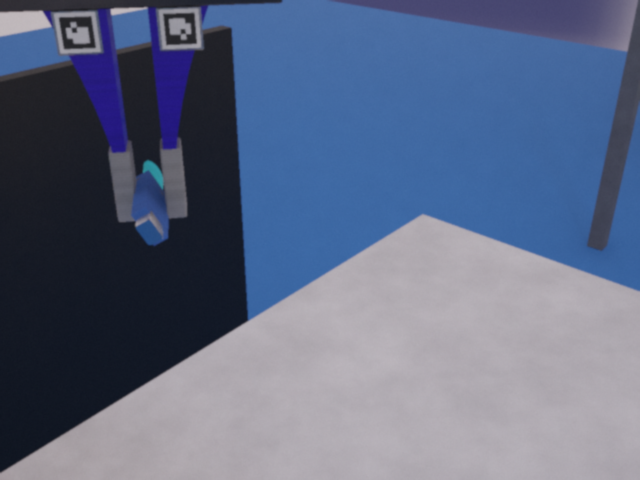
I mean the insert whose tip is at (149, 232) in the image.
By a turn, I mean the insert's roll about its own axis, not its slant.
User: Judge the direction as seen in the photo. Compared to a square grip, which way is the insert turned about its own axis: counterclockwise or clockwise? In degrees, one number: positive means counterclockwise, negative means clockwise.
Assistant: +27
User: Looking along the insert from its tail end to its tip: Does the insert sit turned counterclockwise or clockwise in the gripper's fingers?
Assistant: Clockwise
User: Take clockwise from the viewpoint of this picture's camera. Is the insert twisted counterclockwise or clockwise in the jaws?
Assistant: Counterclockwise
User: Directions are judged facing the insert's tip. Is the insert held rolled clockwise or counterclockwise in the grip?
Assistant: Counterclockwise
